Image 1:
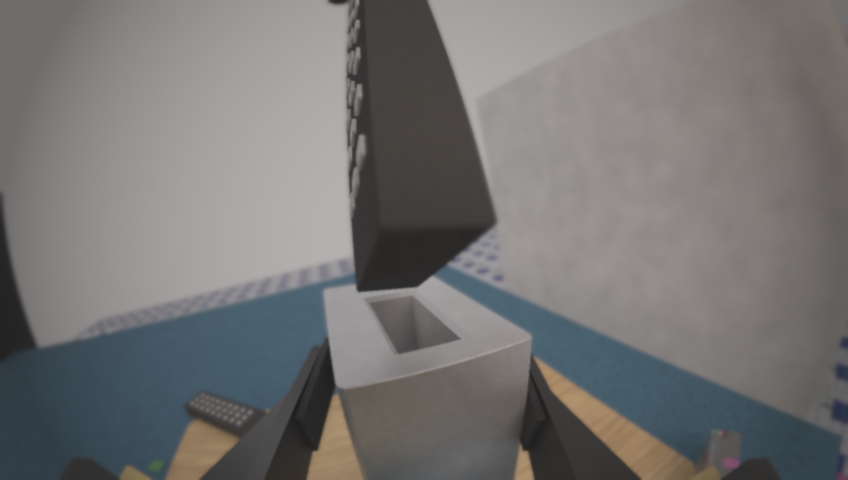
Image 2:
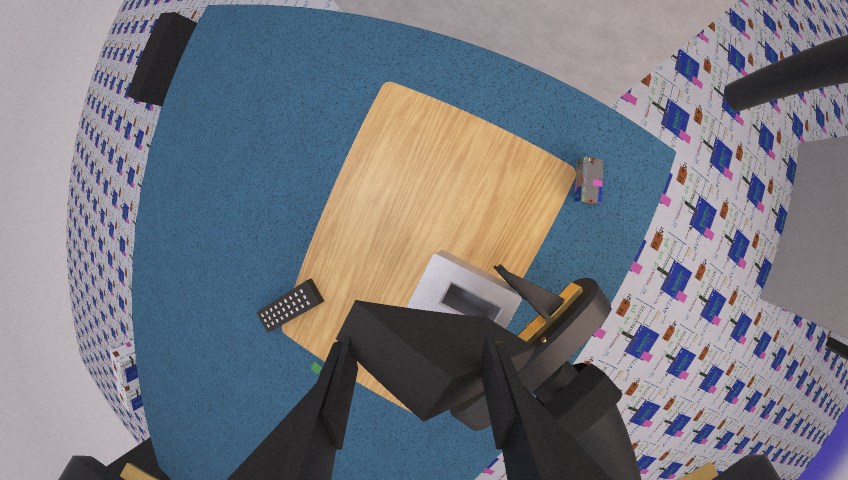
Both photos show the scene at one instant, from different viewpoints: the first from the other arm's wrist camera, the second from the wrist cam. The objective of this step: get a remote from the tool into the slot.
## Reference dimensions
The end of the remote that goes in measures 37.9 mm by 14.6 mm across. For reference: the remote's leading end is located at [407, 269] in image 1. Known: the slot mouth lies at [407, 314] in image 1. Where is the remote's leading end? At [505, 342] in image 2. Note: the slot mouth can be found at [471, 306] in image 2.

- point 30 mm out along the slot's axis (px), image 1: [397, 206]
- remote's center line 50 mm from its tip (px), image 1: [382, 71]
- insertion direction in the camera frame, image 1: [0.08, 0.98, 0.16]
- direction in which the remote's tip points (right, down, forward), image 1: [0.14, 0.94, -0.31]
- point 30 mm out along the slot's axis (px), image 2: [471, 317]
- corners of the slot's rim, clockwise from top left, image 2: [451, 283], [501, 308], [490, 328], [440, 303]
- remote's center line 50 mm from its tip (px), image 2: [478, 346]
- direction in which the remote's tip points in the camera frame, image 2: [0.51, 0.26, 0.82]
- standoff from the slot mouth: 20 mm
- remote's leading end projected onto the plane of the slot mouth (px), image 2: [502, 332]
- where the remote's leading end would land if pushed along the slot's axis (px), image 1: [416, 370]
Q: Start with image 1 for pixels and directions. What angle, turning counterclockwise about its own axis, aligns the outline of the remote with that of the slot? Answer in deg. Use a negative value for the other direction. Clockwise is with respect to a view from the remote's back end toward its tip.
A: 1
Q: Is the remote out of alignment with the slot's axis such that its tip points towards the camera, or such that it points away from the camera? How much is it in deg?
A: towards, 27°
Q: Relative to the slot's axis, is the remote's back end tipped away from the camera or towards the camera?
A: away
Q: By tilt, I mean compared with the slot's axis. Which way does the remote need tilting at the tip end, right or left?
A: Left
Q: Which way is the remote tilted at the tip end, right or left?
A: Right
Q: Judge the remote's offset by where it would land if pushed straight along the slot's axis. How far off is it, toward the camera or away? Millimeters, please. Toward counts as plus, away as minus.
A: +29 mm
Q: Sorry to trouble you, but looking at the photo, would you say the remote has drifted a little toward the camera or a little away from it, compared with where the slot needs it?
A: toward
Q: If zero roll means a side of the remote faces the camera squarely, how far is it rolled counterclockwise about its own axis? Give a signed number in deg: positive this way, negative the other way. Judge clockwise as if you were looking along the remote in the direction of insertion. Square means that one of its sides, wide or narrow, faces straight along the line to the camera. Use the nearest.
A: 15
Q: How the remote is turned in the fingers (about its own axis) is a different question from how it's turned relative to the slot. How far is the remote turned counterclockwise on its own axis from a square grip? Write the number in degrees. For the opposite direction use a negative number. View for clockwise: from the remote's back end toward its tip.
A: -34
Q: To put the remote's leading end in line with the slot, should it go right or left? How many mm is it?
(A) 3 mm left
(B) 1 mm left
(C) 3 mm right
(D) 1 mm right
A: B
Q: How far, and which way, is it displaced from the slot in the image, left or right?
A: 1 mm right
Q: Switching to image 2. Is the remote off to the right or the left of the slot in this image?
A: The right
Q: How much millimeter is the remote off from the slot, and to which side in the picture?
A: 18 mm to the right
